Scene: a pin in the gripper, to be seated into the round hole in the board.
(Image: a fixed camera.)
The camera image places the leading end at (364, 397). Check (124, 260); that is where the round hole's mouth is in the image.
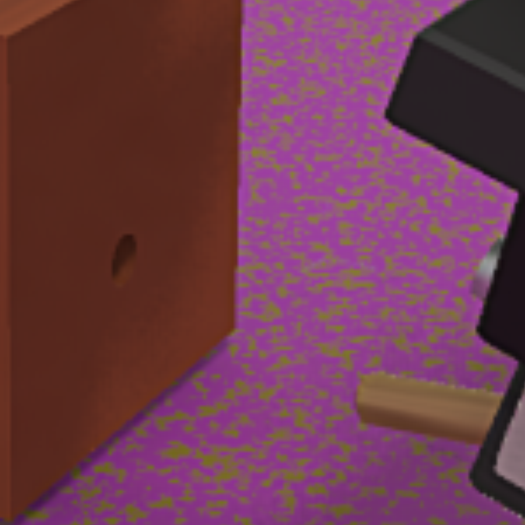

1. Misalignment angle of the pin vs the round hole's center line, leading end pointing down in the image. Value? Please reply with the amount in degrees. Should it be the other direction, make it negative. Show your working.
Leading end at (364, 397)
10 mm back along its center line: (475, 417)
If it were straight, that would be at (481, 425)
The difference has a component of 7.0 px up in the image
At about 12.52 px/mm, that's 7.0 / 12.52 = 0.6 mm
Its rear end leans asin(0.6 / 10) = 3° that way, so its leading end points down in the image
Answer: 3
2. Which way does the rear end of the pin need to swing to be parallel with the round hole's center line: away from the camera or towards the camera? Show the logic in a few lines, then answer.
Leading end at (364, 397)
10 mm back along its center line: (475, 417)
If it were straight, that would be at (481, 425)
The difference has a component of 5.9 px towards the camera
At about 3.74 px/mm, that's 5.9 / 3.74 = 1.6 mm
Its rear end leans asin(1.6 / 10) = 9° that way, so its leading end points away from the camera
Answer: Away
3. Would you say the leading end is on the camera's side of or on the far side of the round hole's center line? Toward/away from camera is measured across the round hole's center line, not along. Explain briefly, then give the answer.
Leading end at (364, 397), round hole at (124, 260)
Gap along the axis ≈ 25.3 mm
Pushed straight in, it lands at (93, 331)
Its miss has a component of 15.2 px towards the camera
Scale that way ≈ 4.82 px/mm
Offset = 15.2 / 4.82 = 3.2 mm
Answer: Camera's side
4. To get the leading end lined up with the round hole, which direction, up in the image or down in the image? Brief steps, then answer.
Leading end at (364, 397), round hole at (124, 260)
Gap along the axis ≈ 25.3 mm
Pushed straight in, it lands at (93, 331)
Its miss has a component of 76.0 px down in the image
Scale that way ≈ 11.34 px/mm
Offset = 76.0 / 11.34 = 6.7 mm
Answer: Up
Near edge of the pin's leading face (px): (355, 395)
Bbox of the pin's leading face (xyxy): [354, 377, 374, 416]
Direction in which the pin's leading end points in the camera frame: [-0.75, -0.06, 0.66]
